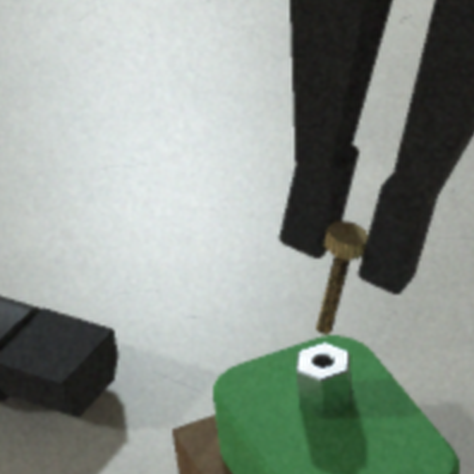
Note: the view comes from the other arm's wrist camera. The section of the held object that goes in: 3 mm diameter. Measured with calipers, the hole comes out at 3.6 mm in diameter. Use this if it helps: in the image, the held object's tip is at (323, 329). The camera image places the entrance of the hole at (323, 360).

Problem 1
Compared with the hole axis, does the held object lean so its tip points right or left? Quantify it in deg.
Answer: 15° left
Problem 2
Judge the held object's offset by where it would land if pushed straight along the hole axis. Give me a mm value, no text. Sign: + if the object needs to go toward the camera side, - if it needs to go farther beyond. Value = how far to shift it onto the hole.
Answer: 2.9
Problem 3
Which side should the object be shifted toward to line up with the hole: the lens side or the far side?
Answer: the lens side
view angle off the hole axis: 51°
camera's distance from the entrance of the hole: 33.0 cm
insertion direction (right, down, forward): [-0.04, 0.70, 0.71]
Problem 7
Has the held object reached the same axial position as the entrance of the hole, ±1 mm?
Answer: no
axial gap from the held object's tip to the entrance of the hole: 4.6 mm
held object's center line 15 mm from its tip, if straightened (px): (318, 261)
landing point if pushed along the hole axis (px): (325, 350)
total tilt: 15°
